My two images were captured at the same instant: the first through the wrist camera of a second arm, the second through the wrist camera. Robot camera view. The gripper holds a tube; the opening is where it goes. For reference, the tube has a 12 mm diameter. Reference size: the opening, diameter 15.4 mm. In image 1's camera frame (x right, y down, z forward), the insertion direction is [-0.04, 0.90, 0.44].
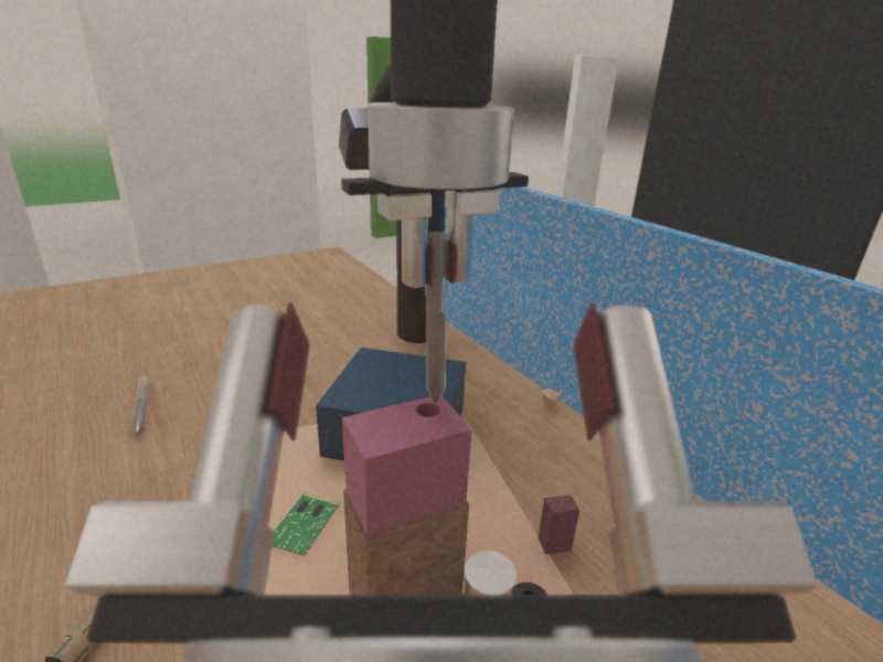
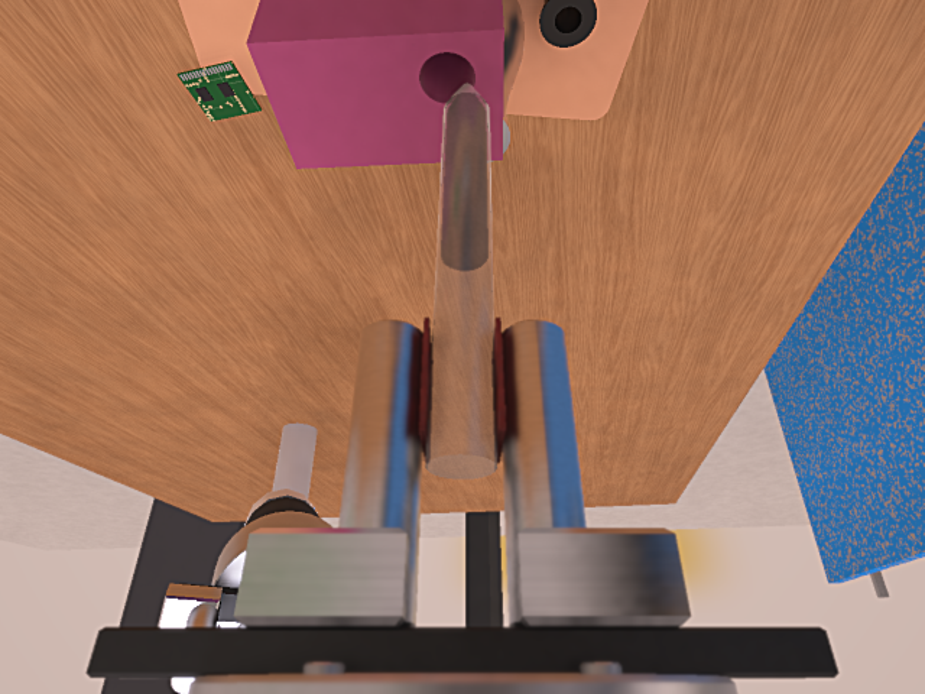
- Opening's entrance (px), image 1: (427, 409)
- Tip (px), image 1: (435, 402)
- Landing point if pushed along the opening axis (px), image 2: (467, 78)
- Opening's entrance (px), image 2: (447, 79)
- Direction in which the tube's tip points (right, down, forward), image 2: [0.01, -0.85, 0.53]

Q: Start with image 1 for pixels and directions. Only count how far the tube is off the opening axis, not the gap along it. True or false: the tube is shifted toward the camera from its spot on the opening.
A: False

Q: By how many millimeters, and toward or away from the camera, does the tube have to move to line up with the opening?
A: 2.2 mm toward the camera.
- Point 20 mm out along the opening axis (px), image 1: (428, 382)
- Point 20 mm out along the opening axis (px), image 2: (446, 128)

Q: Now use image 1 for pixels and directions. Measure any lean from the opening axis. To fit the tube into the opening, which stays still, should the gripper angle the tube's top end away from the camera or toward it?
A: Angle the top end 2 degrees toward the camera.

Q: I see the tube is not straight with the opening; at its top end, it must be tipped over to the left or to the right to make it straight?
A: It must be tipped to the right.

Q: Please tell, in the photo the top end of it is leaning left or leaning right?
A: left
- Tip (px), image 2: (467, 88)
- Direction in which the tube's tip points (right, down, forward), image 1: [-0.01, 0.91, 0.41]
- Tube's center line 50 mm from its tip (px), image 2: (464, 224)
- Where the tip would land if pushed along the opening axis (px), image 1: (435, 408)

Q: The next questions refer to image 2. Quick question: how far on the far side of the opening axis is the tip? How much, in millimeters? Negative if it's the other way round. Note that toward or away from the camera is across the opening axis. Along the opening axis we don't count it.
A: -0.2

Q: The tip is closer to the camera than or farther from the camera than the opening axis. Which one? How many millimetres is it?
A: Closer, 0.2 mm
